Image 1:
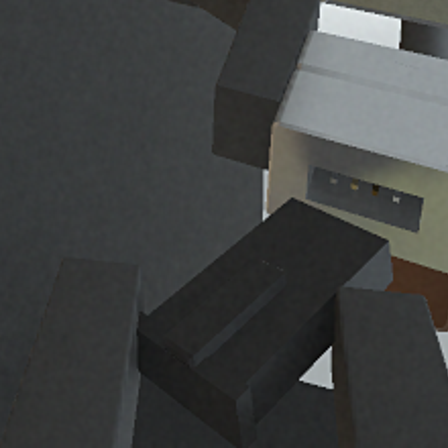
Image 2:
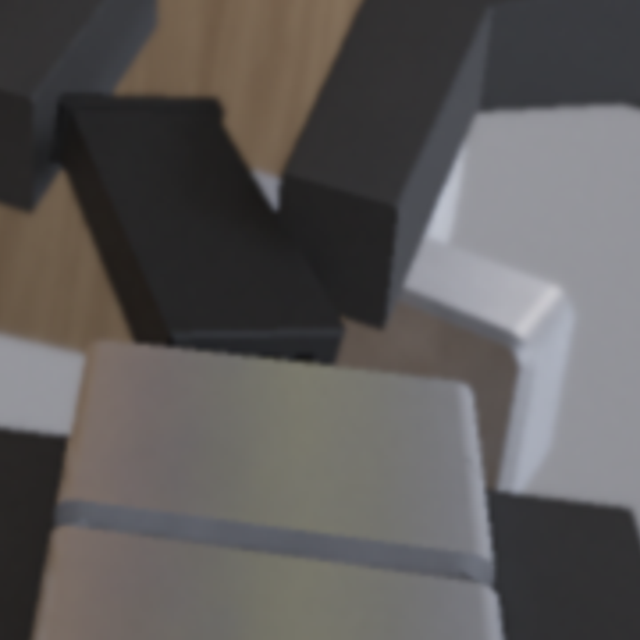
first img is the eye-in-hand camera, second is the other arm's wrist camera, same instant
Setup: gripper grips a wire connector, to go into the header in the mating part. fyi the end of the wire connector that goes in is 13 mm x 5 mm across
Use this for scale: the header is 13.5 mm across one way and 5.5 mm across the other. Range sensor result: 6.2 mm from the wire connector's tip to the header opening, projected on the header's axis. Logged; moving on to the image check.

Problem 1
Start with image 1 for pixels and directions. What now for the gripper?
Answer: Tilt the wire connector's back end 24° to the right, pivoting on its tip. Turn it 13° clockwise, as seen from its back end. Shift the wire connector 0.14 cm to the right and 0.07 cm nearer to the camera. Then push it straight in.
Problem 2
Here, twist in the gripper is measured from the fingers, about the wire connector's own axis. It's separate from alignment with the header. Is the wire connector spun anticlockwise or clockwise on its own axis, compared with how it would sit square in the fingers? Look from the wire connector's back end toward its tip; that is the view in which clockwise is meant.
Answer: Anticlockwise
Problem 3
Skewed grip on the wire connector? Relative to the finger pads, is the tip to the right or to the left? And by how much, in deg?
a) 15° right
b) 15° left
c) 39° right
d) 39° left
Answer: c
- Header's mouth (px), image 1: (362, 198)
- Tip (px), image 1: (341, 235)
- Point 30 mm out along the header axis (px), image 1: (314, 425)
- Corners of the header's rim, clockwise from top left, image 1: (308, 164), (424, 197), (418, 233), (305, 199)
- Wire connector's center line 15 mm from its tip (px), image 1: (260, 310)
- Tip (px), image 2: (252, 363)
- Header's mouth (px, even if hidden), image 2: (271, 449)
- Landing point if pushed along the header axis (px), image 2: (249, 440)
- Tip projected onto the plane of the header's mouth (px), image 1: (350, 198)
